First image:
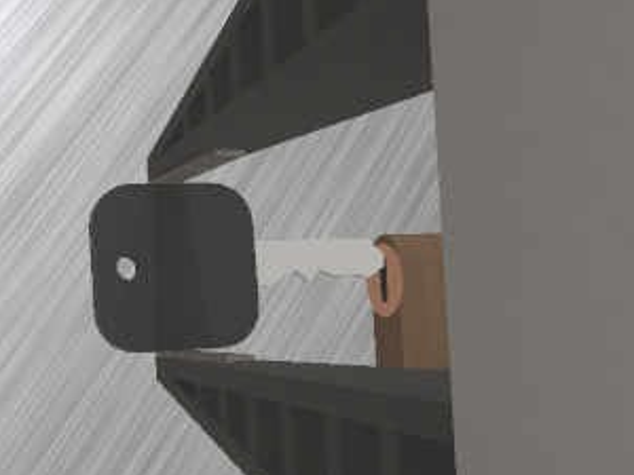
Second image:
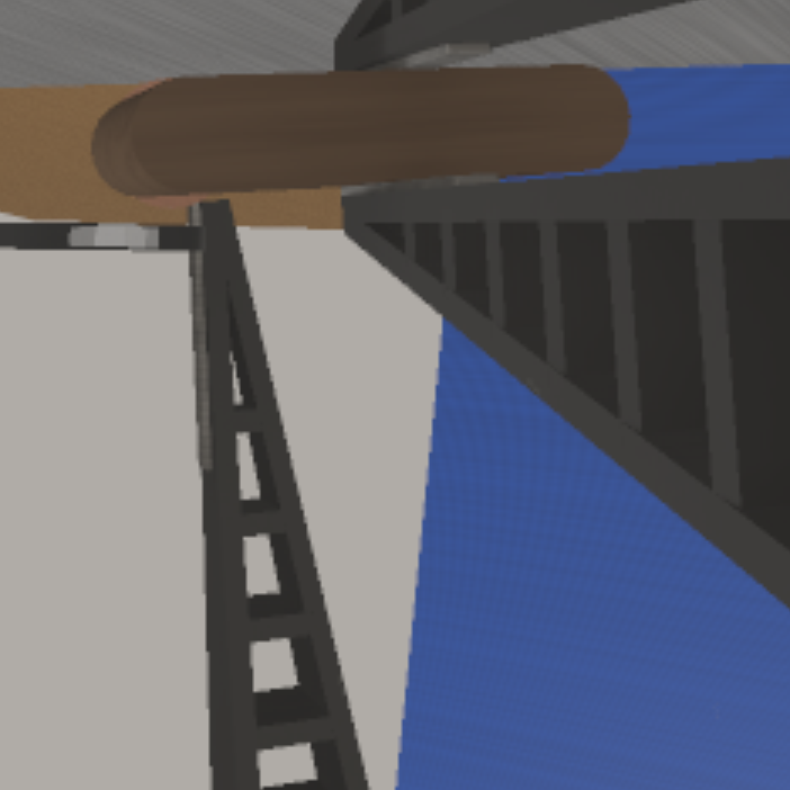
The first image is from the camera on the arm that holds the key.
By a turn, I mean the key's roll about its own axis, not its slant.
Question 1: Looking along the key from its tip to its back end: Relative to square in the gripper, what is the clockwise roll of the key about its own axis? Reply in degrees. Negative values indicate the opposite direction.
4
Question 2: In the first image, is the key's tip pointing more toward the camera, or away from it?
away
